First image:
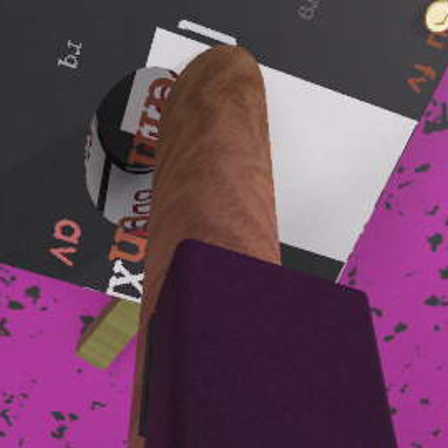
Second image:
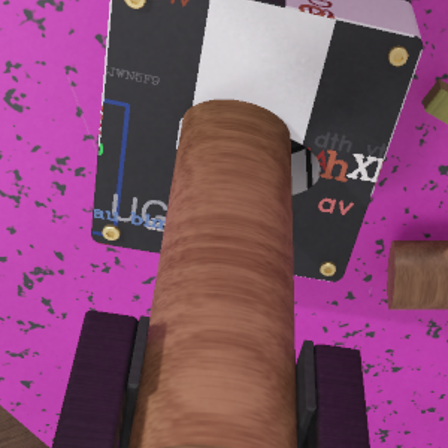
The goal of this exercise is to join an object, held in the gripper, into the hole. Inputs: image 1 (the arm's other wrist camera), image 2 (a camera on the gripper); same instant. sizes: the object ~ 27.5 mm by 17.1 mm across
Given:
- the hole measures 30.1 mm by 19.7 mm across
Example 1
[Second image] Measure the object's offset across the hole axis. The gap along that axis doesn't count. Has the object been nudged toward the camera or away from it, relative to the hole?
Toward it
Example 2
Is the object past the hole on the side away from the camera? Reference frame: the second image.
No
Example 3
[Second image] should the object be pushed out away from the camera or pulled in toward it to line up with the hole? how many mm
pushed out away from the camera, 10.5 mm
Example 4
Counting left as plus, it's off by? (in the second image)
7.3 mm
